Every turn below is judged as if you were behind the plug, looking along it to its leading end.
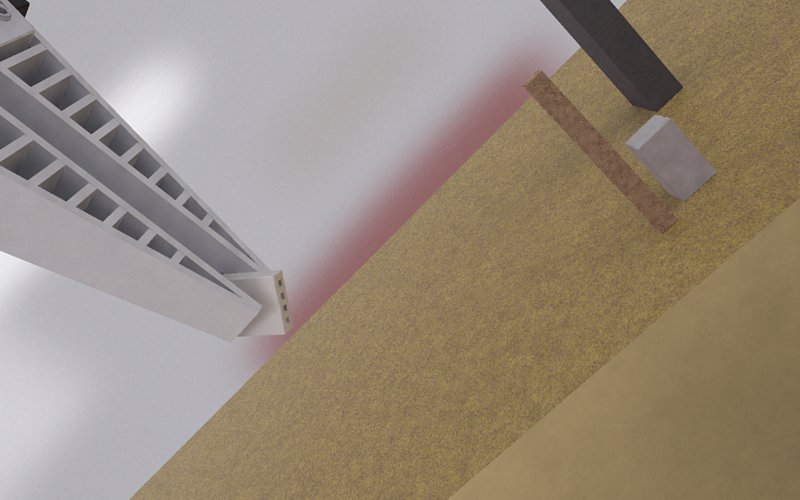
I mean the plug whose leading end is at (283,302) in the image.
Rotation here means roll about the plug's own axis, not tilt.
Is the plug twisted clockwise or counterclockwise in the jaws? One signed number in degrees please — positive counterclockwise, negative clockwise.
+18
